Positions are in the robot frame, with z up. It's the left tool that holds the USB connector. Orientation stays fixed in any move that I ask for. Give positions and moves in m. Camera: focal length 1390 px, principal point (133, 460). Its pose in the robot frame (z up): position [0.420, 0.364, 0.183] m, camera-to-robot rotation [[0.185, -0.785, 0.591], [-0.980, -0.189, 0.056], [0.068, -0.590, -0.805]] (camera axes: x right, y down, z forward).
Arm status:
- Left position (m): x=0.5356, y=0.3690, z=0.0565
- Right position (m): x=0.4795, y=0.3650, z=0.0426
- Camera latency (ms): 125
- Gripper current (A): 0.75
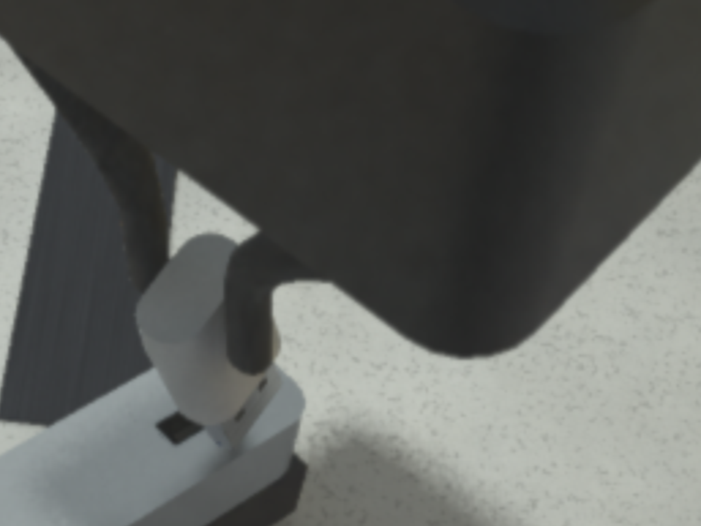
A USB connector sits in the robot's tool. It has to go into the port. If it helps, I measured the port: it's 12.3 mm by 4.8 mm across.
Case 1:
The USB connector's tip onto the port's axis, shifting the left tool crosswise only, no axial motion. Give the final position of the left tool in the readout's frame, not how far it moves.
x=0.5376, y=0.3755, z=0.0565
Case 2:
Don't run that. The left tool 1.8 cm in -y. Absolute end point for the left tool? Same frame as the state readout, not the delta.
x=0.5356, y=0.3510, z=0.0565
